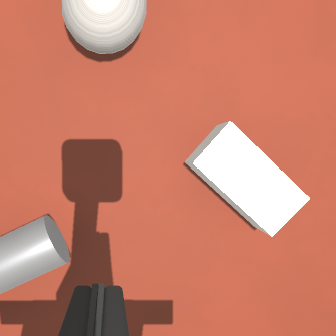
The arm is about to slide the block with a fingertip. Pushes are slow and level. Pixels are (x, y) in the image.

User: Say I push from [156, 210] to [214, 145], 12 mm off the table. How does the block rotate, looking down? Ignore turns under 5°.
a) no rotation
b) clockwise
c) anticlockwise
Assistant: b
